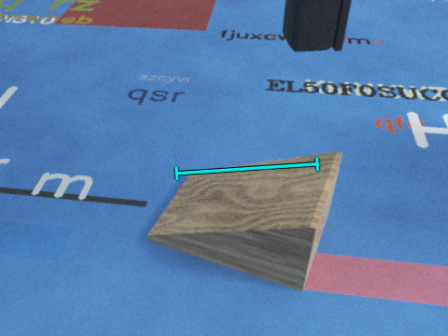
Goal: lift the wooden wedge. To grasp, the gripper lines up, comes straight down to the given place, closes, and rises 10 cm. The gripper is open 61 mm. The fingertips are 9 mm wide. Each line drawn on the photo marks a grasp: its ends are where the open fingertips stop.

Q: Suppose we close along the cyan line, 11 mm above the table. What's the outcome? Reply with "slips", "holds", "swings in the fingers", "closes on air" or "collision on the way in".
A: slips
